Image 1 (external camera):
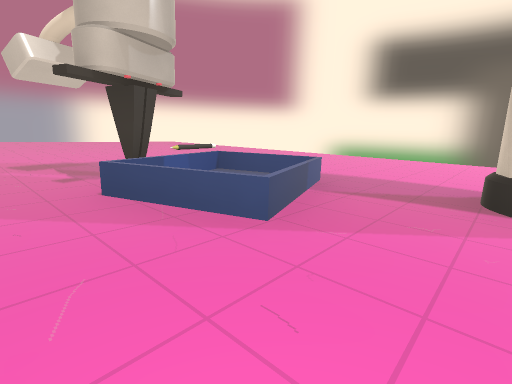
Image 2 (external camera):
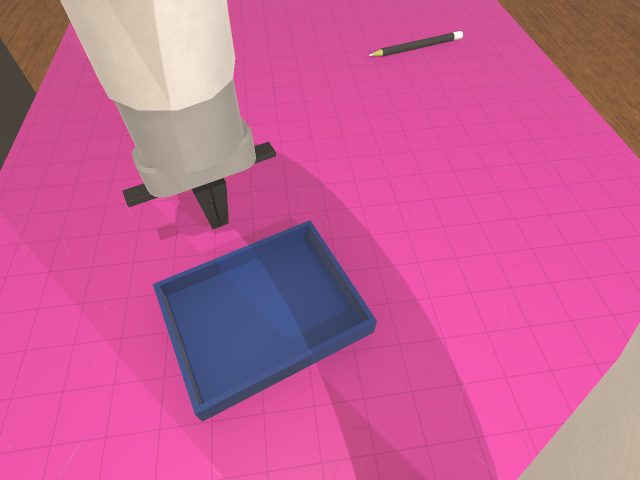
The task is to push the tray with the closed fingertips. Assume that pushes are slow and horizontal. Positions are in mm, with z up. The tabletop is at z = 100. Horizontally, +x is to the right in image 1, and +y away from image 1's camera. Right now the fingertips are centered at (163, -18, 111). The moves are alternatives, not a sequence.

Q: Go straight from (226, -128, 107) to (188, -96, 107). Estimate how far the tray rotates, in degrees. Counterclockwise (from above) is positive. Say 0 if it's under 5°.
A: -11

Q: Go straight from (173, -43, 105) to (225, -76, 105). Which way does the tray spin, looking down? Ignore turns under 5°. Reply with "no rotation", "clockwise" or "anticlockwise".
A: anticlockwise

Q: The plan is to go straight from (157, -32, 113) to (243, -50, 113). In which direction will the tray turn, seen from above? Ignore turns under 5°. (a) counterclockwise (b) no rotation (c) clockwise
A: b

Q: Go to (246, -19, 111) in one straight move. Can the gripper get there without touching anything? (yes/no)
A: no

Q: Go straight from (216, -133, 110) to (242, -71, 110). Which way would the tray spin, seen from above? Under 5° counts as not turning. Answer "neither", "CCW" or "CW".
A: neither

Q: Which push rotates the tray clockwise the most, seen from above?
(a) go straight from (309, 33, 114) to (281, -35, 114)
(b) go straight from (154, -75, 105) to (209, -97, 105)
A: (a)

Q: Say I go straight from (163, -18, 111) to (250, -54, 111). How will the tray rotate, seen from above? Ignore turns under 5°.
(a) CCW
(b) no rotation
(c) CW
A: b

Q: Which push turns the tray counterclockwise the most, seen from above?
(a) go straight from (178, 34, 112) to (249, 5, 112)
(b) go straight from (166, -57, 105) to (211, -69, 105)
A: (b)

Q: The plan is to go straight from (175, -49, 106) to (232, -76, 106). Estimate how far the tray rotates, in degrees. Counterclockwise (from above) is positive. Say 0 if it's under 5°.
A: 20

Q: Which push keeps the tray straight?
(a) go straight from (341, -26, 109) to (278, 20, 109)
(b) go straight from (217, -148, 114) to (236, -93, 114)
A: (b)

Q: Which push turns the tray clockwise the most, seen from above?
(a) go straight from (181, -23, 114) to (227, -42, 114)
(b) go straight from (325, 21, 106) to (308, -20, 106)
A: (b)

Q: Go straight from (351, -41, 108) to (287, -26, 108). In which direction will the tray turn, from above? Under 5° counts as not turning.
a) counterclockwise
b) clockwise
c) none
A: a
